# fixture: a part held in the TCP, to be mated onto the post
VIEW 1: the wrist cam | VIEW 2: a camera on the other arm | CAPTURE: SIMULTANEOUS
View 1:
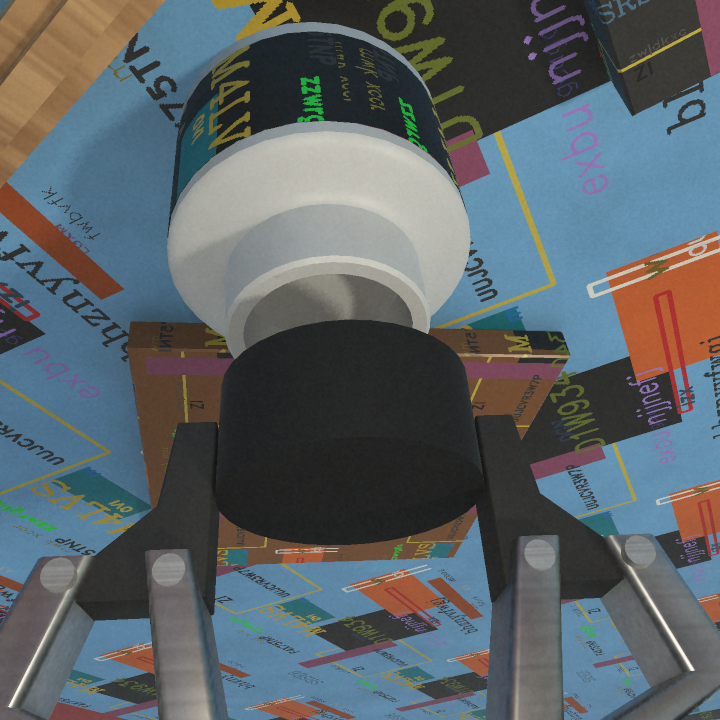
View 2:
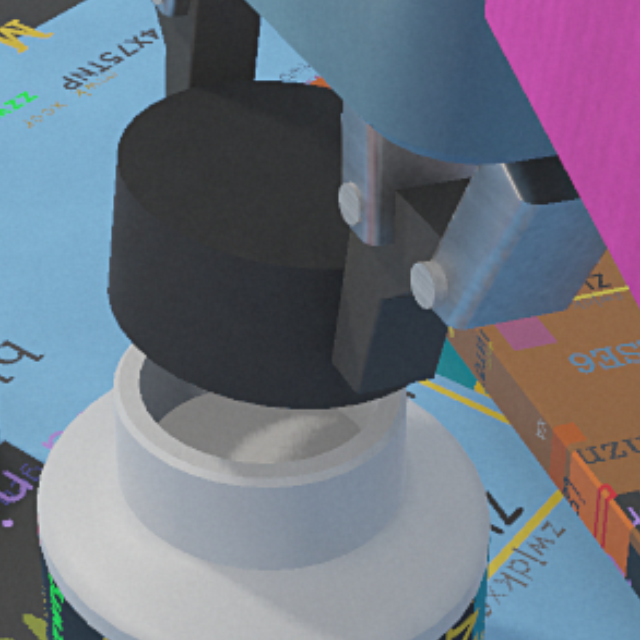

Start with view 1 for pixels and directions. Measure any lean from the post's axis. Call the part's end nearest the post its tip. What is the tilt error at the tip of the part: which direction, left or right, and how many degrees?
Right, 3°

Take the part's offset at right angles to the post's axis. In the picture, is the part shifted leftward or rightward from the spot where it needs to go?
It's shifted rightward.

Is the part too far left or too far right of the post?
right

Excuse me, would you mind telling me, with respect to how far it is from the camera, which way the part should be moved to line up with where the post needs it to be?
Nearer the camera

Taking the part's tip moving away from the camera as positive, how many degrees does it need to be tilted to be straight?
5°
